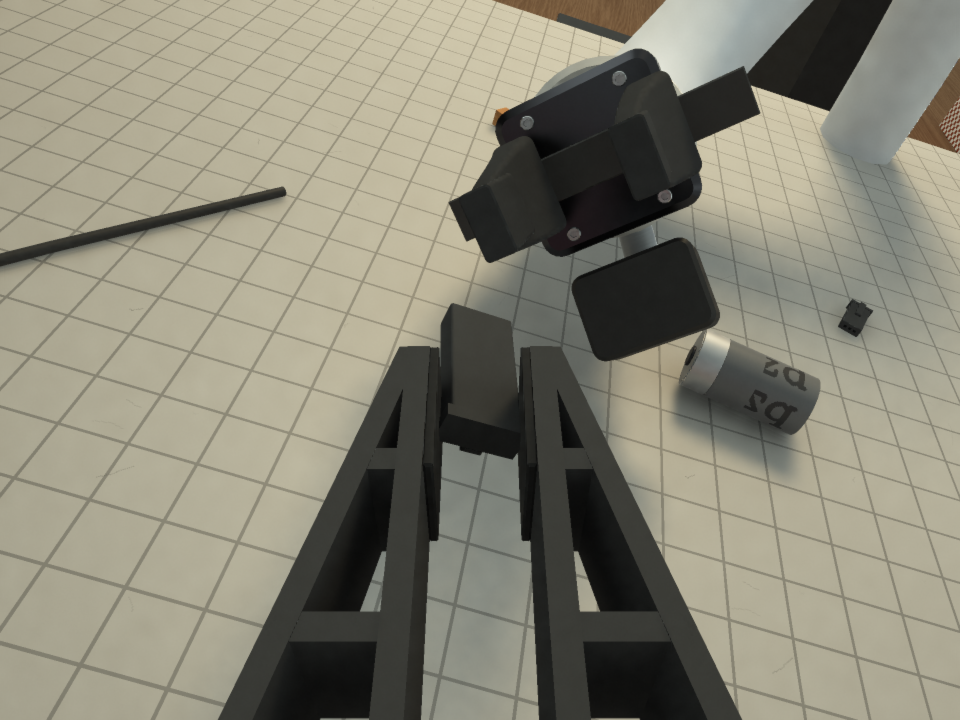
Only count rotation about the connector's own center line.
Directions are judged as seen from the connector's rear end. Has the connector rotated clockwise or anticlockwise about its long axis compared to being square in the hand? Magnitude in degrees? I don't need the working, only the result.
23 deg clockwise
